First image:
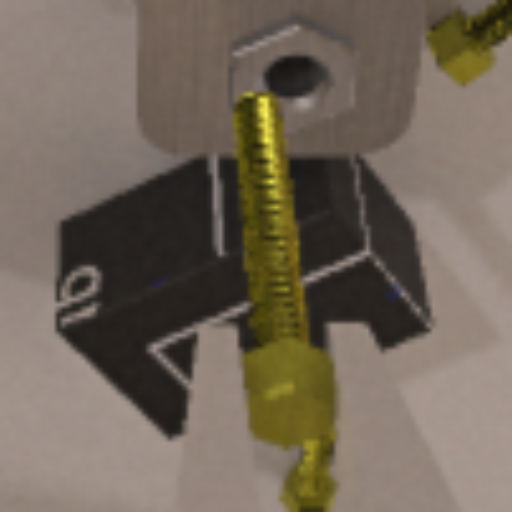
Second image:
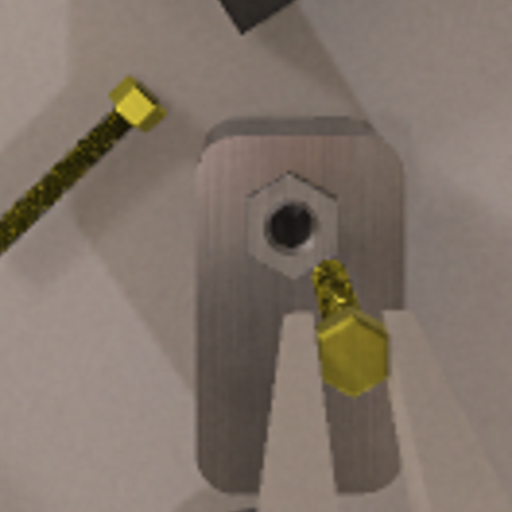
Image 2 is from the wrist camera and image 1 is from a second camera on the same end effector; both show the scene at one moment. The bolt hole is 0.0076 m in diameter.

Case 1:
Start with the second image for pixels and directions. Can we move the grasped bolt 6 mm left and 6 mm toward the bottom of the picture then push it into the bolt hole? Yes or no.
No. That move goes the wrong way. Shift the grasped bolt 6 mm left and 6 mm toward the top of the picture. Then push it straight in.
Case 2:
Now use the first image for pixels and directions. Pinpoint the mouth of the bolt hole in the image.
[293, 83]
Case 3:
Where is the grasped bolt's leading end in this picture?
[256, 107]
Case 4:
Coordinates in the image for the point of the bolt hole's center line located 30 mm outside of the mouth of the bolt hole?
[317, 263]
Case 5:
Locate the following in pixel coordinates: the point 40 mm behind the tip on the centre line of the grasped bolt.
[286, 383]
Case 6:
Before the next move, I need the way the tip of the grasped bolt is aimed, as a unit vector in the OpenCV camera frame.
[-0.04, -0.60, 0.80]
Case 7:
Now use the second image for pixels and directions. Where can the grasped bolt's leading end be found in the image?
[329, 276]
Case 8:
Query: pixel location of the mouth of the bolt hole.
[291, 227]
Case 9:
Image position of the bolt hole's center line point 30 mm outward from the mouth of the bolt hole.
[299, 267]
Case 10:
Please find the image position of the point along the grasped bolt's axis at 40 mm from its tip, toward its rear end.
[350, 347]
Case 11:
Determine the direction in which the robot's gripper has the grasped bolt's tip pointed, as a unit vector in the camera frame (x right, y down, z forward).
[-0.03, -0.02, 1.00]
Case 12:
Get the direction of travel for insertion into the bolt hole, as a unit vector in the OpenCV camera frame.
[-0.03, -0.02, 1.00]
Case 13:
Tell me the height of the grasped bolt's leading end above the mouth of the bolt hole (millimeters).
11 mm
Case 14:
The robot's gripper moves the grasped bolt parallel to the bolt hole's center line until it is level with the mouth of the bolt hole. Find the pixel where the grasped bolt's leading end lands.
[325, 261]
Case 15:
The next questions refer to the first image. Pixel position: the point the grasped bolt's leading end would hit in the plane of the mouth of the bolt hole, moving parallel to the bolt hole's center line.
[250, 48]
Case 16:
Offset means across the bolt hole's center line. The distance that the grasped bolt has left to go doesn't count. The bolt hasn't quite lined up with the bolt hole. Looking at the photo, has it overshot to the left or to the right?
It has overshot to the left.
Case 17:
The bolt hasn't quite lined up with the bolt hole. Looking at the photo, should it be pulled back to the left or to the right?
It should be pulled back to the right.
